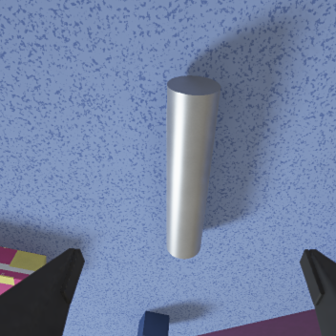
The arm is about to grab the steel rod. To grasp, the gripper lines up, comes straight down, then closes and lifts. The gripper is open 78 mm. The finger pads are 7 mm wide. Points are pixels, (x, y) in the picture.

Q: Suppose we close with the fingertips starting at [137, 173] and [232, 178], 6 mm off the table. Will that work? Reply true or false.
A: true
